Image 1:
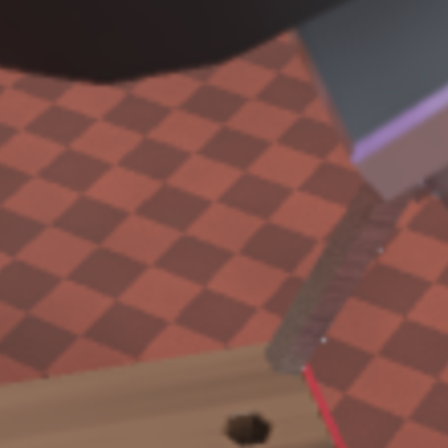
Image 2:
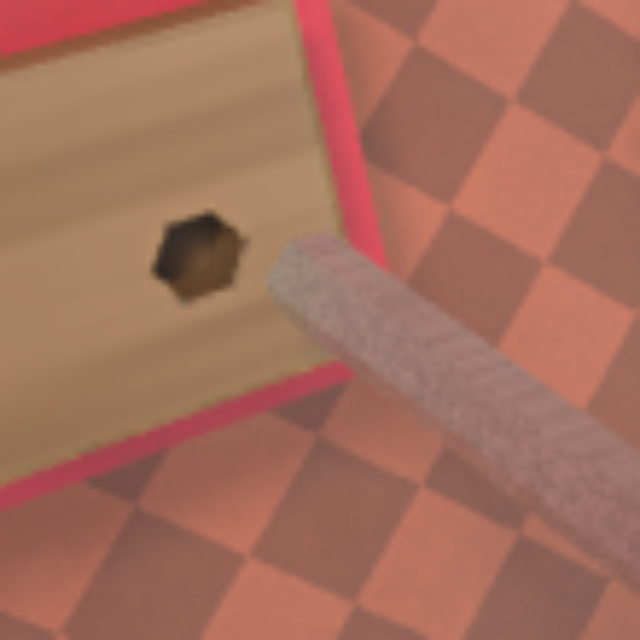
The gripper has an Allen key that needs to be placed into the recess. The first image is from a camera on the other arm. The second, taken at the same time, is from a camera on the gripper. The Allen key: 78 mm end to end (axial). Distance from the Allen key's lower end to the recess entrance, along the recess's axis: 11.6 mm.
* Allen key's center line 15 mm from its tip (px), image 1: x=327, y=288
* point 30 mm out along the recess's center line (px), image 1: x=261, y=245
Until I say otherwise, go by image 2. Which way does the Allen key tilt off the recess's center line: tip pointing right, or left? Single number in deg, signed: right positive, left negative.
-15
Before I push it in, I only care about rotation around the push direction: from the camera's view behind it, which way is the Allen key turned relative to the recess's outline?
Clockwise
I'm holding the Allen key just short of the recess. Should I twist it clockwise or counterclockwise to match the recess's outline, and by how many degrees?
Counterclockwise, 11 degrees.
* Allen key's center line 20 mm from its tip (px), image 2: x=470, y=396
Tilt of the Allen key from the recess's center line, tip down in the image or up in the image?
up
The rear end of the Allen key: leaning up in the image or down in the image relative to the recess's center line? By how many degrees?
down, 13°
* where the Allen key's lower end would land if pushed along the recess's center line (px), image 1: x=278, y=423
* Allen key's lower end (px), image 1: x=285, y=358
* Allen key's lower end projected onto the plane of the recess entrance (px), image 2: x=259, y=240
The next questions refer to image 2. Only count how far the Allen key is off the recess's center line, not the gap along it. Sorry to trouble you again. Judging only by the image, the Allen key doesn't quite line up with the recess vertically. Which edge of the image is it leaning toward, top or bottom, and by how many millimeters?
Top, 1 mm
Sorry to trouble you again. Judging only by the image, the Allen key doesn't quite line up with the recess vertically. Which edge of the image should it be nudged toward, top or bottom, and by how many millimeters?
Bottom, 1 mm
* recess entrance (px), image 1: x=247, y=428
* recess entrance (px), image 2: x=200, y=257
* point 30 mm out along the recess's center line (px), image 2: x=319, y=352
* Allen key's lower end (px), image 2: x=303, y=270
